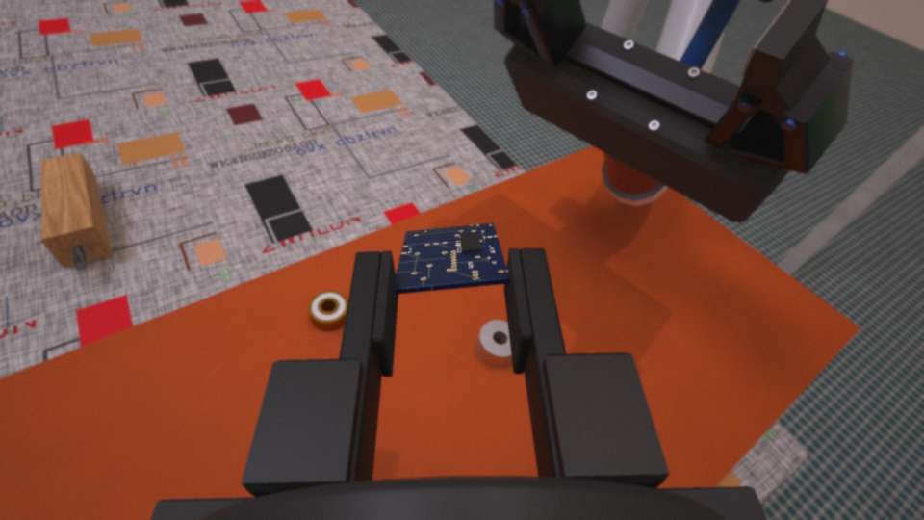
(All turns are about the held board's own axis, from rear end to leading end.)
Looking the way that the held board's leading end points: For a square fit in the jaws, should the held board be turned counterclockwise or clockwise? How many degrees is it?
clockwise, 5°
